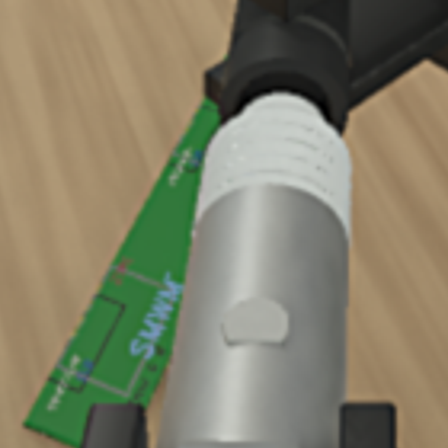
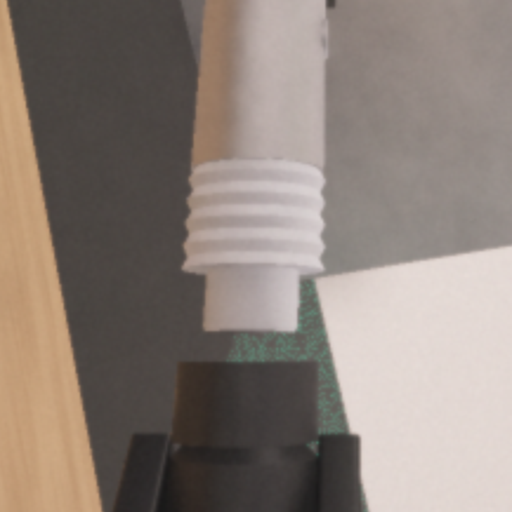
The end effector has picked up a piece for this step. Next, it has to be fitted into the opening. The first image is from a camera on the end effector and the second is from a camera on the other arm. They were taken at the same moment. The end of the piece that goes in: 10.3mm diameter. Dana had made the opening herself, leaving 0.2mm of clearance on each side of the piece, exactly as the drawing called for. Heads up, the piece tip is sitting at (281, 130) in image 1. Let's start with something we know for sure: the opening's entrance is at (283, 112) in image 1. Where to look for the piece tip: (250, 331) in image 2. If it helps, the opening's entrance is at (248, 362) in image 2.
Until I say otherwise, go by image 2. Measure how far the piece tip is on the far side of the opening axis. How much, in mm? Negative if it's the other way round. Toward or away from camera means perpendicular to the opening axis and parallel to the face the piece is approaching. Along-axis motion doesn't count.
0
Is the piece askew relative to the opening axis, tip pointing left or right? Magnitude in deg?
0°
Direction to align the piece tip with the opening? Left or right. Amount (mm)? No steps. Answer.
0 mm
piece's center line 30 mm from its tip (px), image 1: (260, 357)
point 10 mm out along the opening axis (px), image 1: (277, 174)
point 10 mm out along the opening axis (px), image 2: (253, 261)
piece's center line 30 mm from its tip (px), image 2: (262, 65)
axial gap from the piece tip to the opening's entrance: 3 mm
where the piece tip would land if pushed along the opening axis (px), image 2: (248, 362)
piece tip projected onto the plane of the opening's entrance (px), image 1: (283, 112)
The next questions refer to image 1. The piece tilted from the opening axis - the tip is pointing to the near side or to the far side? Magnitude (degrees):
0°
